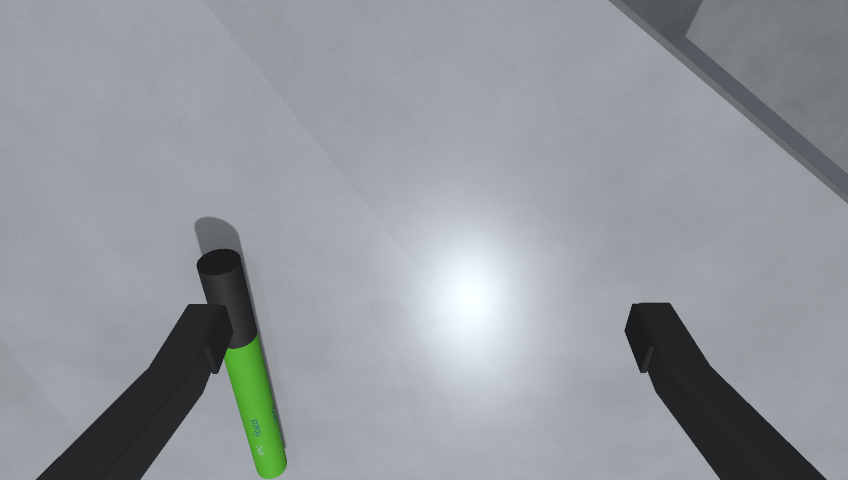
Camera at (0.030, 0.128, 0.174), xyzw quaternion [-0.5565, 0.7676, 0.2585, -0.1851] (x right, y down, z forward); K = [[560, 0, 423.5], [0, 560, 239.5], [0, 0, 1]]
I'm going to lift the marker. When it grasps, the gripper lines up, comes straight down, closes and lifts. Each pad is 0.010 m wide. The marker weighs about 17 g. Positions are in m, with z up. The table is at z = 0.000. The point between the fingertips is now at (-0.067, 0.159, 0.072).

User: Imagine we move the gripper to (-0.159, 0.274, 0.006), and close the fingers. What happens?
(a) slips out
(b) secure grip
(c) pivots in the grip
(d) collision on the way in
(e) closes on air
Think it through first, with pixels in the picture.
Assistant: Open fingertips: (154, 401) and (363, 400)
Their height above the table: 0.006 m
Way in: clear.
The fingers overlap it by 0.011 m from their tips.
Width at the pads: 0.015 m
Once gripped, the pads press on it head-on.
Weight: about 17 g
Center of mass: (249, 379), 0.019 m horizontally from the middle of where it's gripped
The pads can hold that.
Answer: b

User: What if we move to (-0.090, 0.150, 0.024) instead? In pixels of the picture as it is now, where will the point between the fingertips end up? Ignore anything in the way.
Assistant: (472, 257)

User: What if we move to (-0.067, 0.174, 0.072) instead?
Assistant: (373, 330)
